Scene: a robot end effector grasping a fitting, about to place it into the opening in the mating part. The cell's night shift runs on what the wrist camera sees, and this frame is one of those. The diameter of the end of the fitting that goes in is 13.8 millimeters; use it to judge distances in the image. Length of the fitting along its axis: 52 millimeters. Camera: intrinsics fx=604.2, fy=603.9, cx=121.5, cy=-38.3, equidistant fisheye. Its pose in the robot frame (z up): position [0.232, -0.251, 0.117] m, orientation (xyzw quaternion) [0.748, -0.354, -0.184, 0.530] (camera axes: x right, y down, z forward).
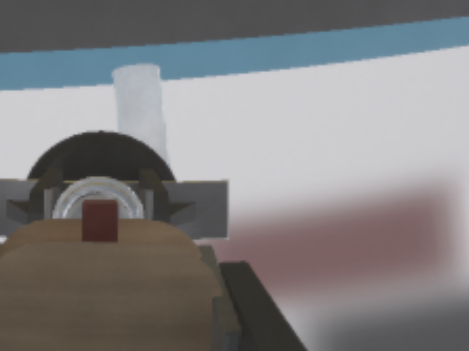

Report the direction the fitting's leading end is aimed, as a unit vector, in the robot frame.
[-0.73, -0.65, -0.21]

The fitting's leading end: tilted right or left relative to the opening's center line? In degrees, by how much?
1.0° left

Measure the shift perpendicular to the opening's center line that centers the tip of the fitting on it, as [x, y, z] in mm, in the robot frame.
[0.0, 0.0, 0.3]

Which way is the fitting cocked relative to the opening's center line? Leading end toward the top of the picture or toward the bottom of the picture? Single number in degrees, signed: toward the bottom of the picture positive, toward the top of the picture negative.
-10.8
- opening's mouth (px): [98, 224]
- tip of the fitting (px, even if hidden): [97, 227]
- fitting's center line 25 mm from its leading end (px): [98, 268]
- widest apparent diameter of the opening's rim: 67 px
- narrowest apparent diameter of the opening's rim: 65 px
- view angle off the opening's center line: 4.2°
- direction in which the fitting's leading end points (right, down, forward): [-0.04, 0.17, 0.98]

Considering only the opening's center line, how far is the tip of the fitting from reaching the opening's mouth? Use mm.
Can't tell exactly from nearly end-on: probably 2 to 16 mm. A look from the side would settle it.
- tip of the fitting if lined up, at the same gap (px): [97, 228]
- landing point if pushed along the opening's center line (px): [98, 223]
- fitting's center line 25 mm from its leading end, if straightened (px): [95, 239]
